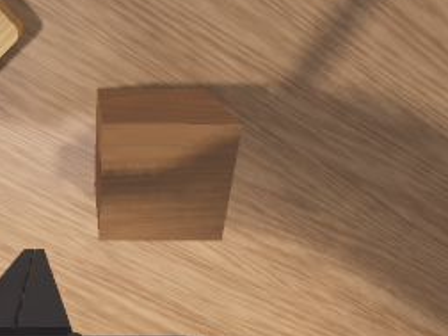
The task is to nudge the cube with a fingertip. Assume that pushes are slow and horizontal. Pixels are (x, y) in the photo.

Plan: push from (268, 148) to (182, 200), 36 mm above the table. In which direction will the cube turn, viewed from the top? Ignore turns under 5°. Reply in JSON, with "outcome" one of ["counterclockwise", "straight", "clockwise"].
{"outcome": "clockwise"}

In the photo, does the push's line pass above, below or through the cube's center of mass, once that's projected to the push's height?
Below it

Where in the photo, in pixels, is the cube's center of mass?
(155, 159)

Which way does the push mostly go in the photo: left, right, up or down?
left
